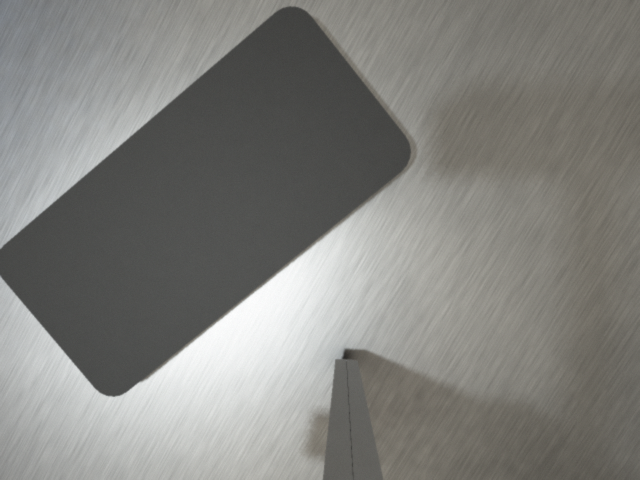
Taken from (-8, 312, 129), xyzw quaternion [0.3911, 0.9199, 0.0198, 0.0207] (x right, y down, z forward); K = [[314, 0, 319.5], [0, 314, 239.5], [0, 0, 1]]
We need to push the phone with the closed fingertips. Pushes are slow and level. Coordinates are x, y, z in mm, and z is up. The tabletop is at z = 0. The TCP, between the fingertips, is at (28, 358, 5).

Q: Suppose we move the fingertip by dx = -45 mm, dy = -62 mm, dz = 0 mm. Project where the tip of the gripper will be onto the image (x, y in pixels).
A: (310, 179)

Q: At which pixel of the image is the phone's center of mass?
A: (203, 209)

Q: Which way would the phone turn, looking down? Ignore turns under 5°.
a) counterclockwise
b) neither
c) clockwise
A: a

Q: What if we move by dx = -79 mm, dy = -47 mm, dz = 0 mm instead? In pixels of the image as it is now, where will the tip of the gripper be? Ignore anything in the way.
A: (400, 142)

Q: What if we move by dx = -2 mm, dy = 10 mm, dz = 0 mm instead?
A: (365, 380)
